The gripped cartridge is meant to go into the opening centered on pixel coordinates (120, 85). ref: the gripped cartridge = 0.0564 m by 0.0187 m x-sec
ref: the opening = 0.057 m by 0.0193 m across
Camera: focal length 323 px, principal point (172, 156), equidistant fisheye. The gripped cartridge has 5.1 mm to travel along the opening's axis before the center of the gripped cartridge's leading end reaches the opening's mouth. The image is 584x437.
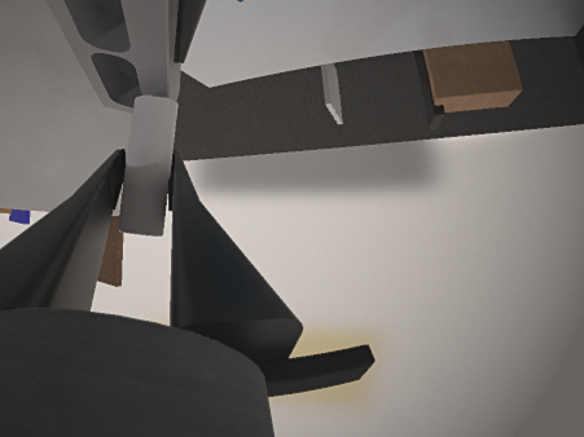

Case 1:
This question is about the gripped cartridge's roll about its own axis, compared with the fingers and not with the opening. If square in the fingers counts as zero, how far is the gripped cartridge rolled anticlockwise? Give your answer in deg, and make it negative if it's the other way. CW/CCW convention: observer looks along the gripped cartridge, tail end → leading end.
-9
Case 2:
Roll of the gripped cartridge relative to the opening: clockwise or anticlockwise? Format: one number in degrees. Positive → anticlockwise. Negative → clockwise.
-10
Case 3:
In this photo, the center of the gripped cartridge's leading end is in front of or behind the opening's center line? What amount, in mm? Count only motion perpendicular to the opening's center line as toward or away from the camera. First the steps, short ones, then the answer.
Leading end at (152, 114), opening at (120, 85)
Gap along the axis ≈ 5.1 mm
Pushed straight in, it lands at (154, 105)
Its miss has a component of 8.2 px away from the viewer
Scale that way ≈ 0.72 px/mm
Offset = 8.2 / 0.72 = 11.4 mm
Answer: Behind, 11.4 mm
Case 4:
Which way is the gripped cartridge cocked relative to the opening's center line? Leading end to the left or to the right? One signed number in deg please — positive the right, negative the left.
-10
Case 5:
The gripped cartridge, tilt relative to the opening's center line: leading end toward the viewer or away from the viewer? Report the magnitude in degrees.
Toward, 1°
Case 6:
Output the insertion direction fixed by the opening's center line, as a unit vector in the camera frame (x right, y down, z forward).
[0.27, -0.94, 0.20]
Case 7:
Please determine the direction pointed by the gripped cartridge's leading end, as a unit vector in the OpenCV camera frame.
[0.11, -0.98, 0.16]
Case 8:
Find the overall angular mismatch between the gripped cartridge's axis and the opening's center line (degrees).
10°
